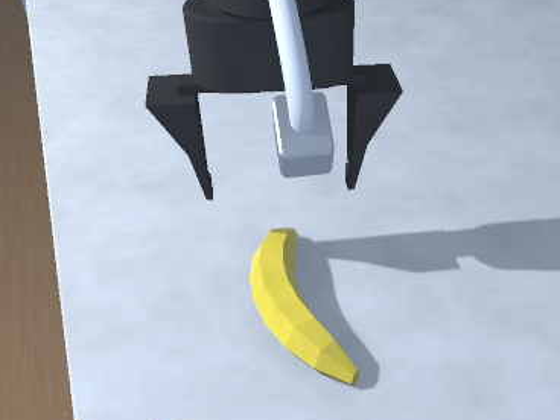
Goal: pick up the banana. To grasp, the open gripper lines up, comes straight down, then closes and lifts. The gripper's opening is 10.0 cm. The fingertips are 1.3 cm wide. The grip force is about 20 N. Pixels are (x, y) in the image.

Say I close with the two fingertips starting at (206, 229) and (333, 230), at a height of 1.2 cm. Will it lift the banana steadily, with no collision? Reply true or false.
false
